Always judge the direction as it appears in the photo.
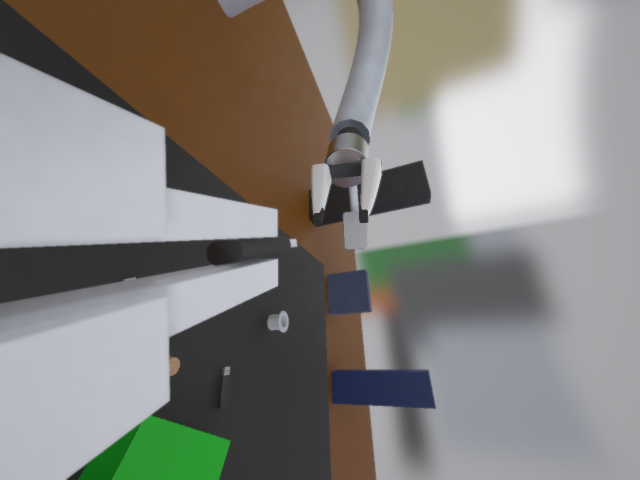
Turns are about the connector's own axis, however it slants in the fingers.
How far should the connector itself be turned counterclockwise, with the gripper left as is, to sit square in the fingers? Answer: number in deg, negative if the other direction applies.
-11.0
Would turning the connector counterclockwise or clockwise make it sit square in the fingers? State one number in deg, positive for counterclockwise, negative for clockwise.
-11.0
